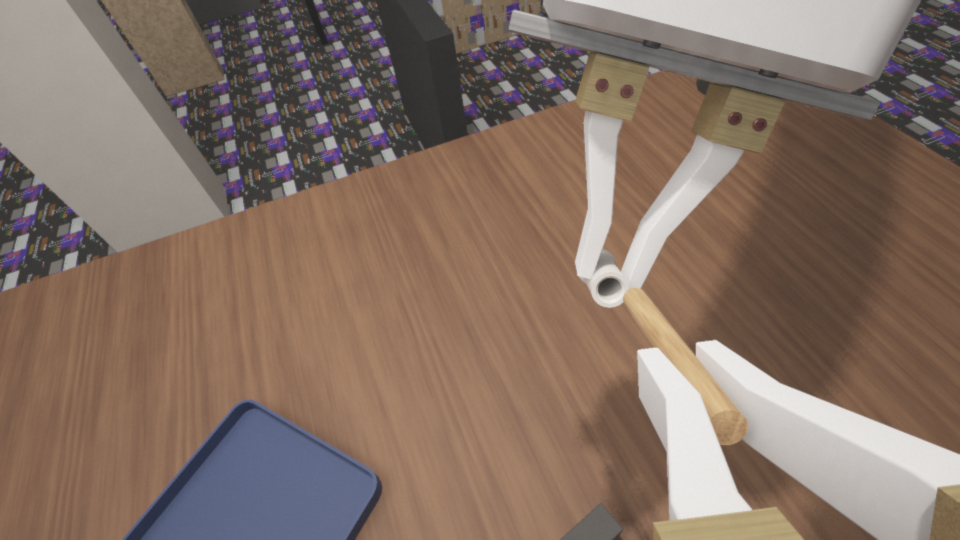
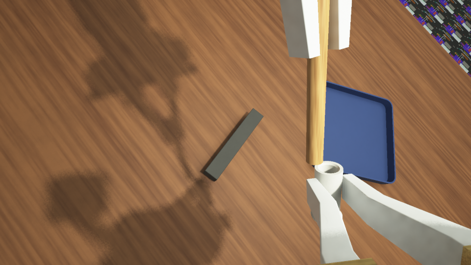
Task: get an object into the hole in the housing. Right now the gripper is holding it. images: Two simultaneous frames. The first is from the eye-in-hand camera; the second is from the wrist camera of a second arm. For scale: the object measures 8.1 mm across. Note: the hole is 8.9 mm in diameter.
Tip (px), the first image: [634, 298]
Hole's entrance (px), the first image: [610, 289]
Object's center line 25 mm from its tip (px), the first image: [653, 325]
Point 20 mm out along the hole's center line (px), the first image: [621, 308]
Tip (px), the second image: [314, 161]
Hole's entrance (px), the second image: [328, 167]
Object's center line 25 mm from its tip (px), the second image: [315, 114]
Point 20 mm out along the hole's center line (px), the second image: [330, 131]
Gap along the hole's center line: 5 mm
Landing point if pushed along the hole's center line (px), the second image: [314, 170]
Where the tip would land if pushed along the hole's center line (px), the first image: [631, 293]

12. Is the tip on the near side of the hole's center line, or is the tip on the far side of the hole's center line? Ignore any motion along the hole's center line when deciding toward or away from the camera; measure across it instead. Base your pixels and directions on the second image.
Near side

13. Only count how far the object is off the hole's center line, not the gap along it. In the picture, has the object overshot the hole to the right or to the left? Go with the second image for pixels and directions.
It has overshot to the left.

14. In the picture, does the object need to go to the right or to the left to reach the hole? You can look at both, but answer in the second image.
It needs to go to the right.

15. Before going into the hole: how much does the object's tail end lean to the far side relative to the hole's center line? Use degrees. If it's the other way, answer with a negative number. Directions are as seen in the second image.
0.0

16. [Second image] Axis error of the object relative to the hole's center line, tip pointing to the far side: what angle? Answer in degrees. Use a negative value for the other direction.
0.0

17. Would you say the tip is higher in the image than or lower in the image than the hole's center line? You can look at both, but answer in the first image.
Lower
